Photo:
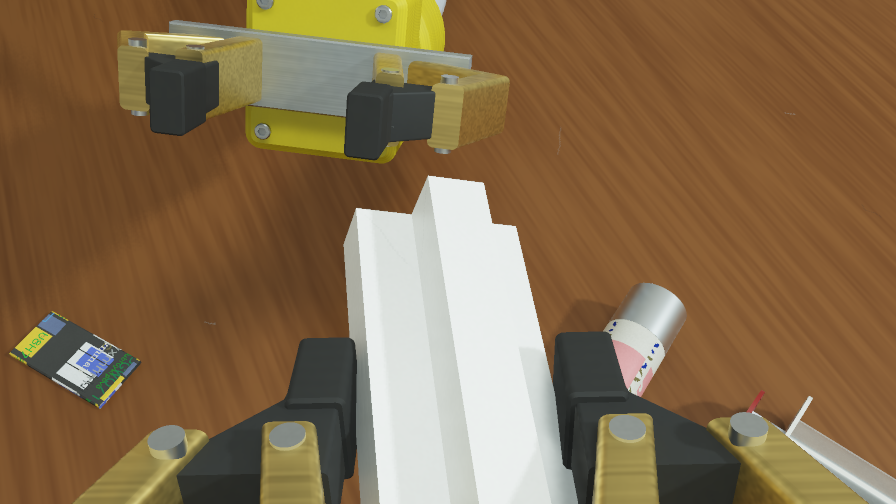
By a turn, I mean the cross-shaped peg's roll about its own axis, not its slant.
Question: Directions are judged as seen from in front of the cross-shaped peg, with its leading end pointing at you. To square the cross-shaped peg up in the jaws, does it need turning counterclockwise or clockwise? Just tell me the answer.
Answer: clockwise

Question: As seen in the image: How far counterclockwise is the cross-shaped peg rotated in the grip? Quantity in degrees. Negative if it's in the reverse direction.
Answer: -19

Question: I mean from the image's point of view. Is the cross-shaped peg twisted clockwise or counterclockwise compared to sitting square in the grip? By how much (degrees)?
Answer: clockwise, 19°

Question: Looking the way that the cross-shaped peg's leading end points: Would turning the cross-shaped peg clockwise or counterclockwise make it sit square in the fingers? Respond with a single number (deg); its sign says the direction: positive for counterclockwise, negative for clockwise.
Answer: 19
